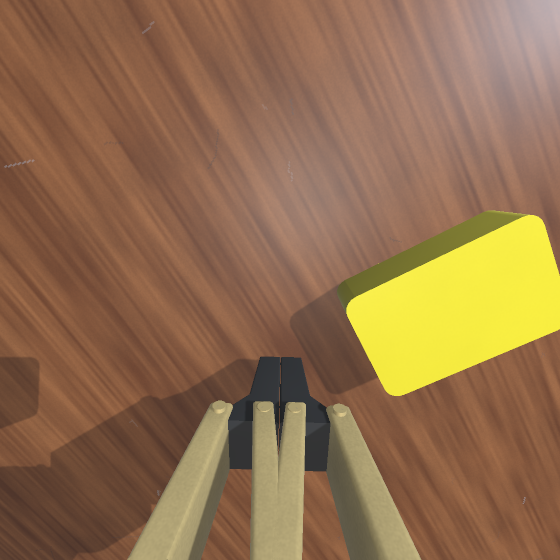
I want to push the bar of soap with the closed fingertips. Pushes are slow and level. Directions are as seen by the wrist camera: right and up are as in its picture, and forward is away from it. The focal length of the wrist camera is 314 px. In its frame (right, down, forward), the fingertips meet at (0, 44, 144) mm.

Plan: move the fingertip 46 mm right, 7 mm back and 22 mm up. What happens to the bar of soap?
It slides along with almost no turn.

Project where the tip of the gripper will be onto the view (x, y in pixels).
(386, 330)

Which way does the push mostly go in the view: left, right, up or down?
right

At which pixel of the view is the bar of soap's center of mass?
(443, 303)

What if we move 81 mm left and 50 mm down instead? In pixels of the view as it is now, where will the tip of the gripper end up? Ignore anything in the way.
(104, 486)
